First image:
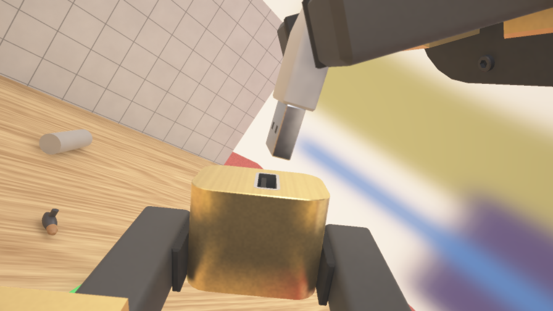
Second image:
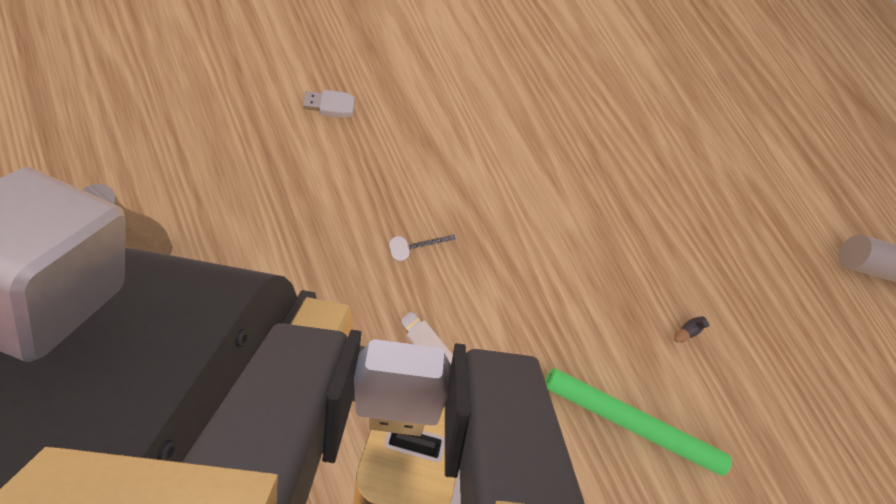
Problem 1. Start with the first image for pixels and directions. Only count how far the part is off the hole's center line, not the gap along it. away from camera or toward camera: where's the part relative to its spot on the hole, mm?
toward camera, 5.3 mm
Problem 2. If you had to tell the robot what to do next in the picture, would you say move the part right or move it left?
I'd say move it left.
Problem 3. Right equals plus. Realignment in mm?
-1.6 mm
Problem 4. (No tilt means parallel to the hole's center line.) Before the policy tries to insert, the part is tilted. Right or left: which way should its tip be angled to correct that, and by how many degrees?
Right, 10 degrees
